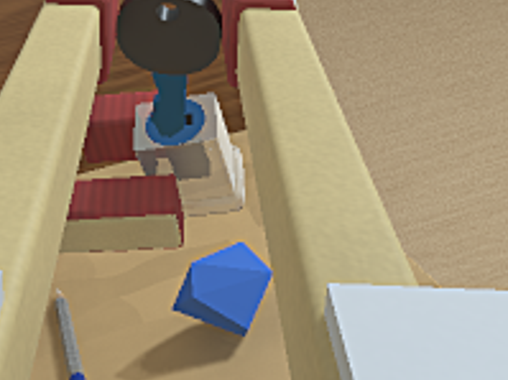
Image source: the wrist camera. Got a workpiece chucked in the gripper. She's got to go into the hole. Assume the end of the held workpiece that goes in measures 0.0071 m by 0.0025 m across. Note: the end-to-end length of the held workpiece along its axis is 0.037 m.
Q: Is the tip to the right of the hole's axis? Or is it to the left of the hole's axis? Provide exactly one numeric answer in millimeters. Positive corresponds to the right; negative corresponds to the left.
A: -2.4

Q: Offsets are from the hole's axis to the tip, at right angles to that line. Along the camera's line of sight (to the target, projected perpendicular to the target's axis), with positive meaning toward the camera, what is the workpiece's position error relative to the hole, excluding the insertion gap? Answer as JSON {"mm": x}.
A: {"mm": 7.1}

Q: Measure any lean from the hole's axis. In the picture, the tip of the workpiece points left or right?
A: left

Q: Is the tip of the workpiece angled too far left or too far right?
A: Too far left
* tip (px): (166,132)
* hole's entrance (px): (175,121)
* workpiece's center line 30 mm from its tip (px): (169,20)
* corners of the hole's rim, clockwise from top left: (157,118), (192,113), (193,124), (157,129)
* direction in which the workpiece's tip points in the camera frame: [0.01, 0.76, 0.65]
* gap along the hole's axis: 5.5 mm
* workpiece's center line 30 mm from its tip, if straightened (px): (125,25)
